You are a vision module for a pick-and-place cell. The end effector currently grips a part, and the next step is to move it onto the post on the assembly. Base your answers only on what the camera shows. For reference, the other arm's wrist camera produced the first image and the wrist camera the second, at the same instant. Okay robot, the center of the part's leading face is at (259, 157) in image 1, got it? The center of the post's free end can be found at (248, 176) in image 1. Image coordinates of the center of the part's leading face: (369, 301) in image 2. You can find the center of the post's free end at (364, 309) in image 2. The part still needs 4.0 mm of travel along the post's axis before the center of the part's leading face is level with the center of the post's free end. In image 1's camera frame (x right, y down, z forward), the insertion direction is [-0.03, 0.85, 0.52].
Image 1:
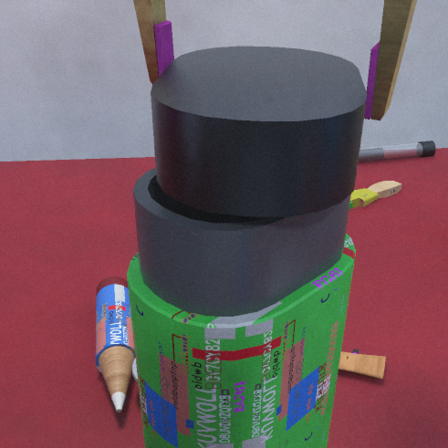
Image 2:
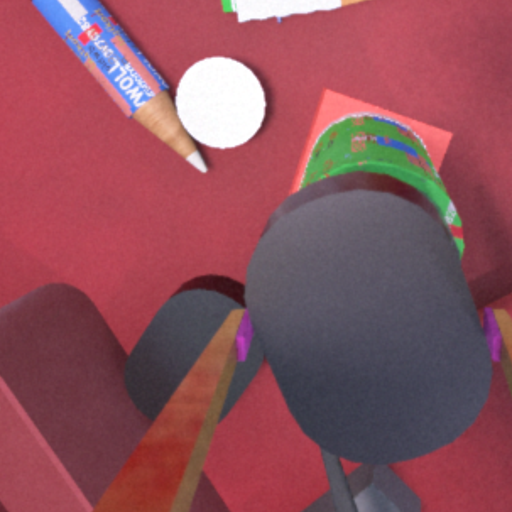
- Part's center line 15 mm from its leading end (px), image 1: (261, 97)
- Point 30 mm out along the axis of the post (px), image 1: (251, 50)
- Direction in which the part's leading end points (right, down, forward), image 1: [-0.03, 0.85, 0.52]
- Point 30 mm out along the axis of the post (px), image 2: (365, 362)
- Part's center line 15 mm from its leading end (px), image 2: (370, 326)
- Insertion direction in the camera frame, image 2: [-0.02, -0.29, 0.96]
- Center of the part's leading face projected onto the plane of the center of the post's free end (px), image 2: (369, 295)
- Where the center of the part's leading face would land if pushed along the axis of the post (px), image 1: (258, 172)

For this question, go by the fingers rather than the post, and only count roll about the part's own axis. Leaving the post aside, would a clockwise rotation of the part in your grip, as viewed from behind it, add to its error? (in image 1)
No

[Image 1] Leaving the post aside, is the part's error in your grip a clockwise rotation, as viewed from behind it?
No

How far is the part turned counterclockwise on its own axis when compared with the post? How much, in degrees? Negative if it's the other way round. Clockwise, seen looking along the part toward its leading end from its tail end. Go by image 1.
39

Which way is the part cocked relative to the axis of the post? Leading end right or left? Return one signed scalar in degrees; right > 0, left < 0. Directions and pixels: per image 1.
0

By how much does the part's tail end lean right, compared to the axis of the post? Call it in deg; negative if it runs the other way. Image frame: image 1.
0

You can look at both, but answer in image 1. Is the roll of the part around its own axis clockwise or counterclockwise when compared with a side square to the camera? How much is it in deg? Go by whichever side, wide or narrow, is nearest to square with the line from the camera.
Clockwise, 3°

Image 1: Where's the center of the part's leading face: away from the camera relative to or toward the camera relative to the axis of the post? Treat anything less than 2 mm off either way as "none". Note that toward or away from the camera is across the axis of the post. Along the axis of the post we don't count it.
Away

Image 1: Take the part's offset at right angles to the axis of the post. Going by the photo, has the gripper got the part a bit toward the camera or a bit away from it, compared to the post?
A bit away from the camera, 2.7 mm.

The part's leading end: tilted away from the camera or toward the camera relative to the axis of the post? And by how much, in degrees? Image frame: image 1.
0°

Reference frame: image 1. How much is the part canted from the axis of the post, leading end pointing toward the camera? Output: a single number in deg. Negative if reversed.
0
